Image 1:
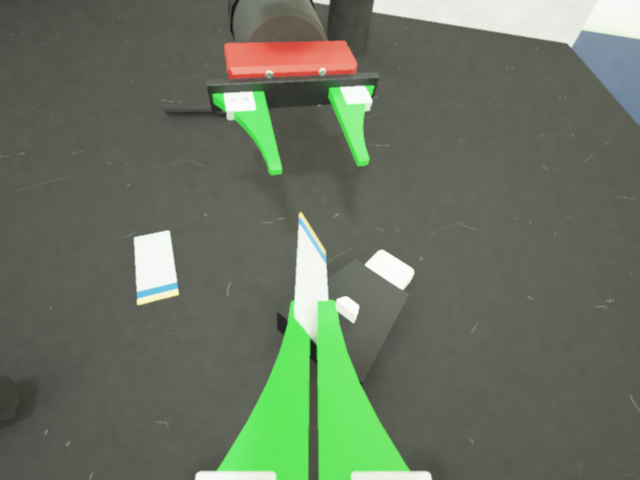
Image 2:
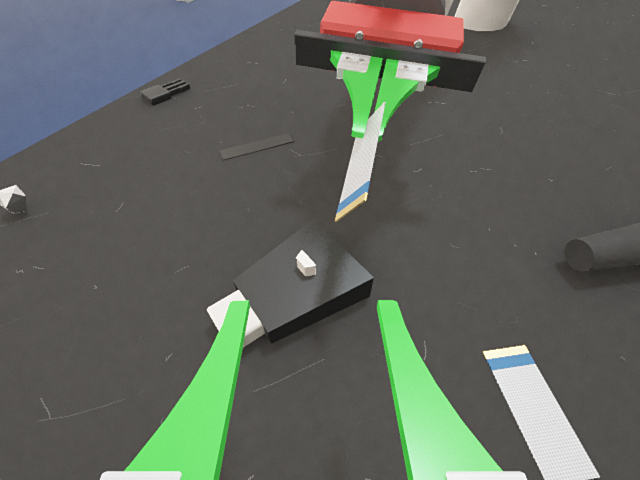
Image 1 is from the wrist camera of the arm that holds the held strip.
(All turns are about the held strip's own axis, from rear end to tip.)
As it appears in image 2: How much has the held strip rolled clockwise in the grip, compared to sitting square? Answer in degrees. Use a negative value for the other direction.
+28
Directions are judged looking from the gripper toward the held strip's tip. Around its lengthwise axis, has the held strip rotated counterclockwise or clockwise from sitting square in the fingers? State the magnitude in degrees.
28 degrees counterclockwise
